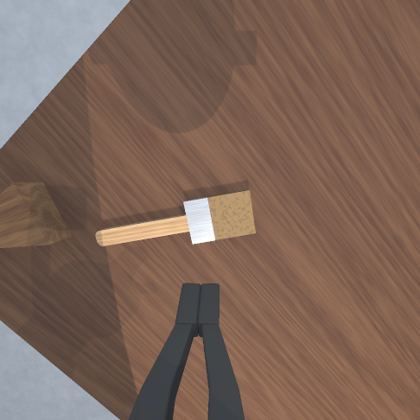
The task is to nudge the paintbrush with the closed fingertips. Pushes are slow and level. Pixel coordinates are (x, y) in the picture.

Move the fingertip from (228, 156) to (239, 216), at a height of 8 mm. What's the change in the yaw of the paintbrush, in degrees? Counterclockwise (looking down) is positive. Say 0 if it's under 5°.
-20
